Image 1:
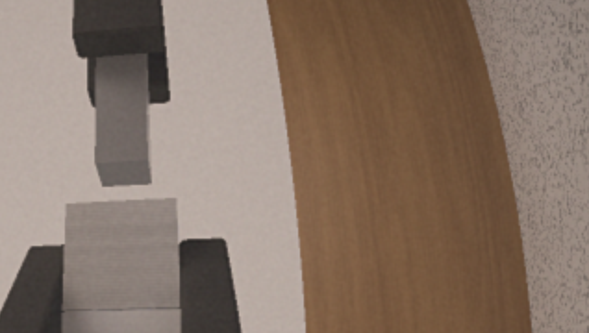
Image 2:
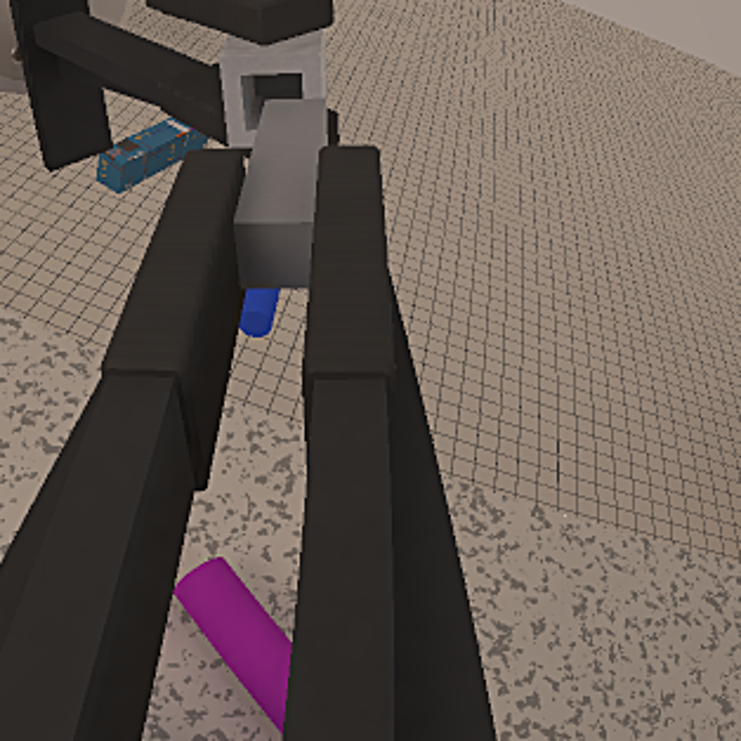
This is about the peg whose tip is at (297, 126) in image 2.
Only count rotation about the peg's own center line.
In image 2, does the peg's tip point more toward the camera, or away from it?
Away
